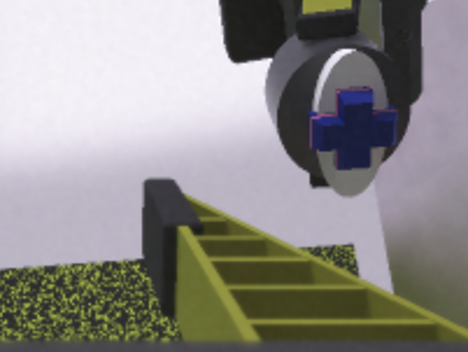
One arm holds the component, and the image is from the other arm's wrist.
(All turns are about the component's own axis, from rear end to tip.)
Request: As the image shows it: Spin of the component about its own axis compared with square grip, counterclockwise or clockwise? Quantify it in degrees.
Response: Clockwise, 4.9°
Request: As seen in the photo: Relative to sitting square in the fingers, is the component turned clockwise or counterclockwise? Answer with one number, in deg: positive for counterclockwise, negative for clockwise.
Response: -4.9
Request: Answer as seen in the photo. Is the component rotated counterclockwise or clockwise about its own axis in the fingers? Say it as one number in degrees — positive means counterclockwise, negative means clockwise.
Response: -4.9
